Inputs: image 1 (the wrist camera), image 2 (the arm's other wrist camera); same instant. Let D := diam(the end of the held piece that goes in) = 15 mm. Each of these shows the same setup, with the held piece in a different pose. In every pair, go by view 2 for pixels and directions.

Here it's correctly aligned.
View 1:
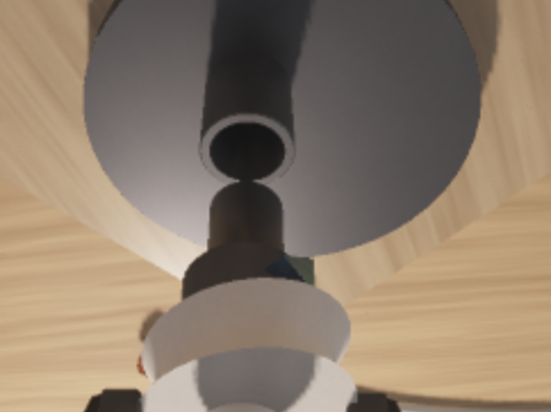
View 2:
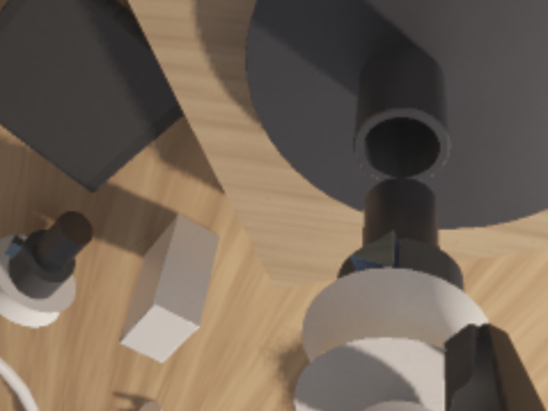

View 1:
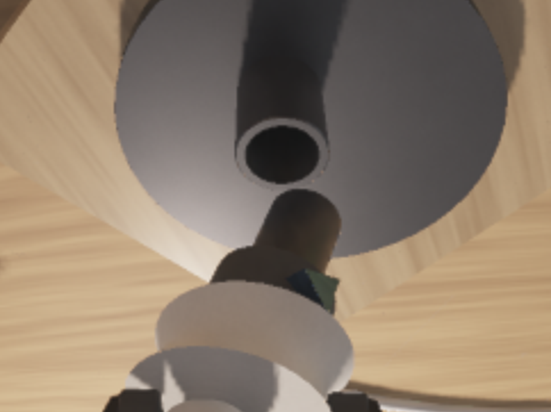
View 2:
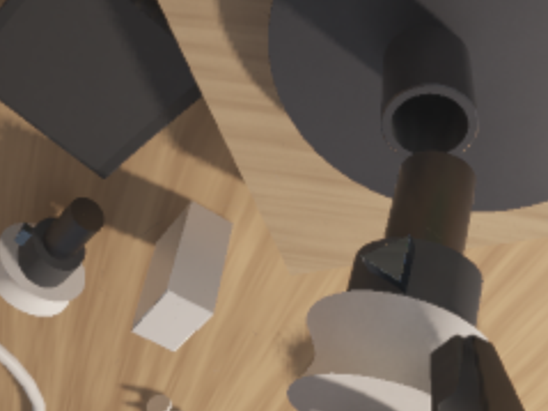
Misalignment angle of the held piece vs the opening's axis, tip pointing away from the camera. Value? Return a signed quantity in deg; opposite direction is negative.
-14
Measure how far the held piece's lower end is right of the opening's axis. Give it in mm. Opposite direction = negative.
1
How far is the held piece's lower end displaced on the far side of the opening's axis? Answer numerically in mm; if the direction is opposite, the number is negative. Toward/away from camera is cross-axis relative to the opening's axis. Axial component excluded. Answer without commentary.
-5
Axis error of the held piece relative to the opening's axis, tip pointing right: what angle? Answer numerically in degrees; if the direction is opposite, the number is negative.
11
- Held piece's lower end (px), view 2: (438, 173)
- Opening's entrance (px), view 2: (429, 125)
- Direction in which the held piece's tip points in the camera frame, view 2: [0.20, -0.91, 0.37]

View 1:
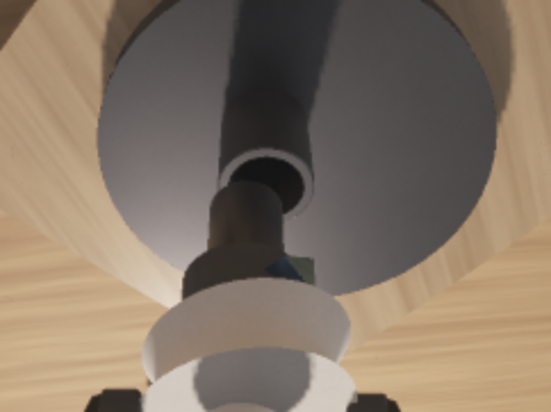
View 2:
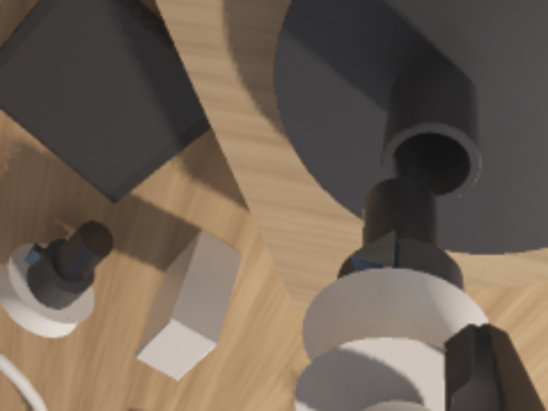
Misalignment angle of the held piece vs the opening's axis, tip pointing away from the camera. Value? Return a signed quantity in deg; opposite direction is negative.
-2
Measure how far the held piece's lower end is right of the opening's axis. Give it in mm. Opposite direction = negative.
-6
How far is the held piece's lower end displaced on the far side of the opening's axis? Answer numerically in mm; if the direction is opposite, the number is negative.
1
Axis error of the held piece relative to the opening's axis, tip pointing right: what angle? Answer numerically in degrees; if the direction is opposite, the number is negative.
-3
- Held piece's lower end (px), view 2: (401, 203)
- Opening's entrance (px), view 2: (431, 165)
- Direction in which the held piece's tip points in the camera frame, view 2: [0.03, -0.79, 0.61]

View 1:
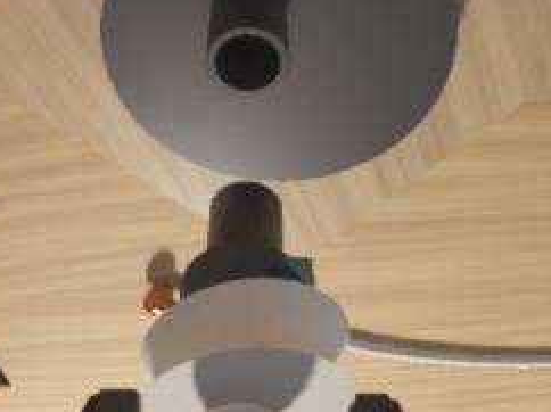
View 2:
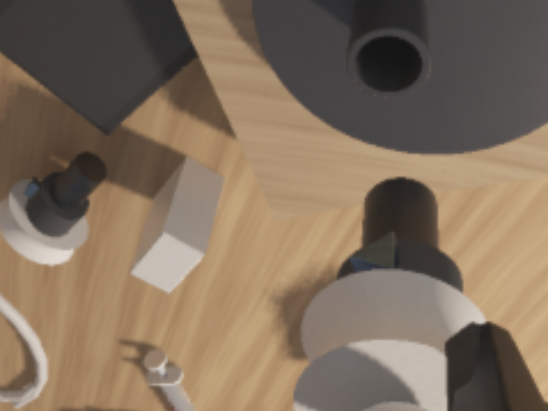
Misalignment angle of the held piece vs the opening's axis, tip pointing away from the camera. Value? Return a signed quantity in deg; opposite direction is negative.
0
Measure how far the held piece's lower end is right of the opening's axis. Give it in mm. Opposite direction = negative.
3
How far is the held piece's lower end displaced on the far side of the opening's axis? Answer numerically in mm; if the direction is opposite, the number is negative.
2
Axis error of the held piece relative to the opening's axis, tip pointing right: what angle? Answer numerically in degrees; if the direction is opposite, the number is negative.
0
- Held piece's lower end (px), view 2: (400, 203)
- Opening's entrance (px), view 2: (388, 64)
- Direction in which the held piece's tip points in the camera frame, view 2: [0.03, -0.80, 0.60]

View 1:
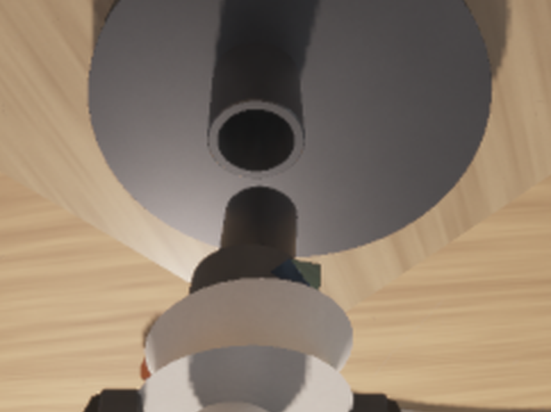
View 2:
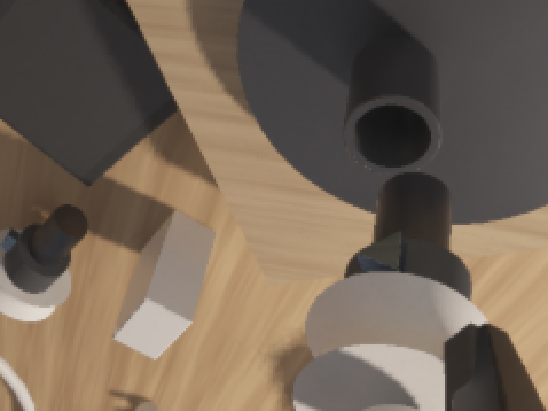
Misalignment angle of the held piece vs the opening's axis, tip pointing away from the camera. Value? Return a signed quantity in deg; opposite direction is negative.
-4
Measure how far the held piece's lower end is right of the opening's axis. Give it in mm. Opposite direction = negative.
5
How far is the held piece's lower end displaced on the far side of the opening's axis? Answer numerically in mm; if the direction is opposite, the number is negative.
2
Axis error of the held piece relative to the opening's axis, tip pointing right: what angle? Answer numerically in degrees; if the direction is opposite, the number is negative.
3
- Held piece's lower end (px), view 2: (415, 197)
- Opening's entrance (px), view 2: (391, 137)
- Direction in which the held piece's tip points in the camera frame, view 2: [0.10, -0.82, 0.57]
